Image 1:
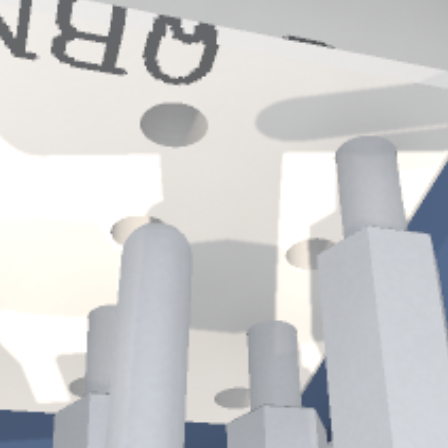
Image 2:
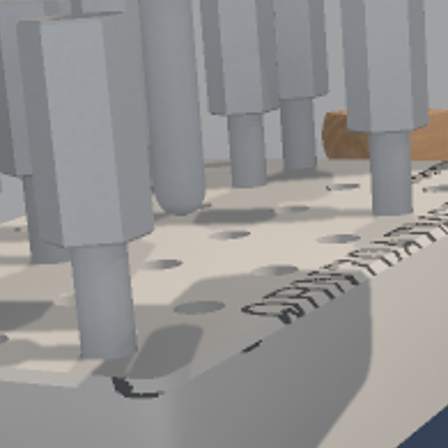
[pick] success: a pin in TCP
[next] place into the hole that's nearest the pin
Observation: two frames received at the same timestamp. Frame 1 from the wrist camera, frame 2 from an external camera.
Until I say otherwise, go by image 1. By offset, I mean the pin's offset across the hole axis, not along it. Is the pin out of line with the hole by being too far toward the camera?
No
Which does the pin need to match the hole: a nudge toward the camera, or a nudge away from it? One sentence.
It needs a nudge toward the camera.
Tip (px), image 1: (158,229)
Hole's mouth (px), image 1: (174,125)
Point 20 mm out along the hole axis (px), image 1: (174,265)
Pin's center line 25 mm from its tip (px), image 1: (145,432)
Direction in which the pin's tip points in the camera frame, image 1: [-0.07, -0.84, 0.54]
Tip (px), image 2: (182,215)
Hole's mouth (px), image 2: (199,307)
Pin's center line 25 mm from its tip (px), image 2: (168,43)
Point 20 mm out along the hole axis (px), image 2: (187,174)
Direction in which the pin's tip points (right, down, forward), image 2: [0.07, 0.97, 0.22]
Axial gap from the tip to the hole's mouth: 14 mm
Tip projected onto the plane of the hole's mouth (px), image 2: (190,304)
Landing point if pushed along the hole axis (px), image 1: (159,136)
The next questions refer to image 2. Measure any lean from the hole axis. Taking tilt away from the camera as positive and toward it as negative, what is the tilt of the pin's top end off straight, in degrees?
+3°
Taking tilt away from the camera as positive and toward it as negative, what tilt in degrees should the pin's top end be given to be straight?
-3°
